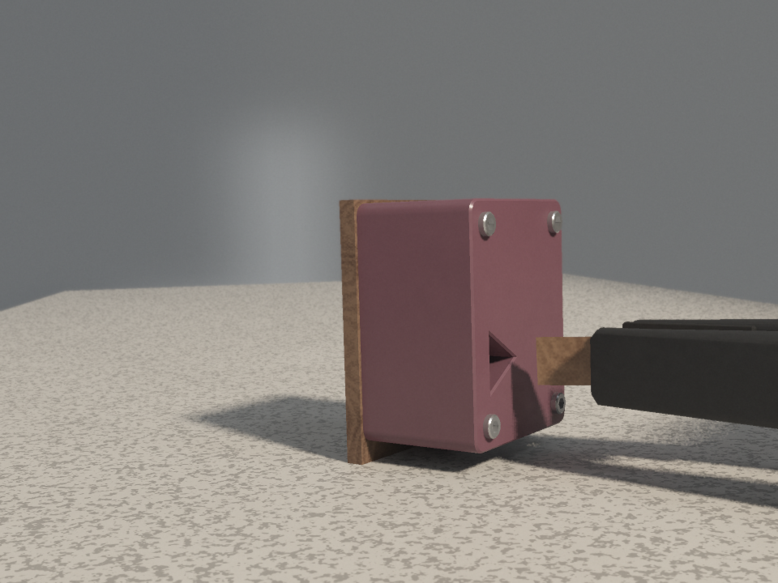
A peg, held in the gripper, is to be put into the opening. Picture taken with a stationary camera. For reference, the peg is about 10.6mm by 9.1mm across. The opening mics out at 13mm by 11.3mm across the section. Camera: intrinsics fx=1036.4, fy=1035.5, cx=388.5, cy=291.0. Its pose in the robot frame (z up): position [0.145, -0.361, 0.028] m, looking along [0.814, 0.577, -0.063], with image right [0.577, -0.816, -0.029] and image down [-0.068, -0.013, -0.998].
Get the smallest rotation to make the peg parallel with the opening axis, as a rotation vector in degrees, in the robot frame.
[1, 0, -13]

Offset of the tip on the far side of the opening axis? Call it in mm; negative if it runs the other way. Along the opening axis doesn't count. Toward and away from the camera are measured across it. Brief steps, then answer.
Tip at (540, 359), opening at (499, 361)
Gap along the axis ≈ 6.9 mm
Pushed straight in, it lands at (512, 357)
Its miss has a component of 13.2 px away from the camera
Scale that way ≈ 2.17 px/mm
Offset = 13.2 / 2.17 = 6.1 mm
So: 6.1

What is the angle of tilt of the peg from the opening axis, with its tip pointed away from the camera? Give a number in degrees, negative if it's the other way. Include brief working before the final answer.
Tip at (540, 359)
10 mm back along its center line: (585, 359)
If it were straight, that would be at (581, 361)
The difference has a component of 4.3 px away from the camera
At about 1.95 px/mm, that's 4.3 / 1.95 = 2.2 mm
Its tail end leans asin(2.2 / 10) = 13° that way, so its tip points towards the camera
So: -13

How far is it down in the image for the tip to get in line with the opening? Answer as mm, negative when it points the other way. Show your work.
Tip at (540, 359), opening at (499, 361)
Gap along the axis ≈ 6.9 mm
Pushed straight in, it lands at (512, 357)
Its miss has a component of 4.3 px up in the image
Scale that way ≈ 4.5 px/mm
Offset = 4.3 / 4.5 = 1.0 mm
So: 1.0

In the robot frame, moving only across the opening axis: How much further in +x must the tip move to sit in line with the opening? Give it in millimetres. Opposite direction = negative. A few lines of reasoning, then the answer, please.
Move down in the image ≈ 1.0 mm, along [-0.15, 0.00, -0.99]
Move away from the camera ≈ -6.1 mm, along [0.99, 0.00, -0.15]
x: 1.0 × -0.15 + -6.1 × 0.99 = -6.2 mm
So: -6.2

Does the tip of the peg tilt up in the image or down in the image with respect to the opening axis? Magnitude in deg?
3° down

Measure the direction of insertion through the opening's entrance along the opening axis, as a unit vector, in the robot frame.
[0.00, 1.00, 0.00]

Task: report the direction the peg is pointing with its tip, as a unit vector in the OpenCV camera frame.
[-0.93, 0.03, 0.38]

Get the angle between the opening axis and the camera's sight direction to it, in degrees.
61

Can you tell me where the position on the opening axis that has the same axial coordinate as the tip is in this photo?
(527, 363)

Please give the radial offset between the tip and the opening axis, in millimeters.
6.1
